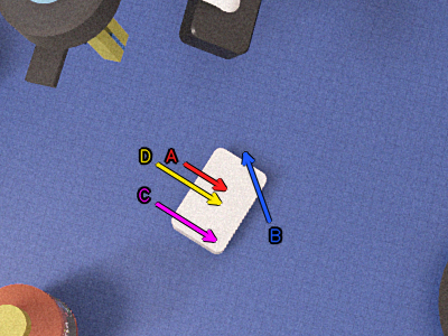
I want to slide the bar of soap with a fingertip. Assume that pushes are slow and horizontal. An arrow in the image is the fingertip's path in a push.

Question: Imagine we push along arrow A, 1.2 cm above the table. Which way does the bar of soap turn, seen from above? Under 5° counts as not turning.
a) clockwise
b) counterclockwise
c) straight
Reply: a
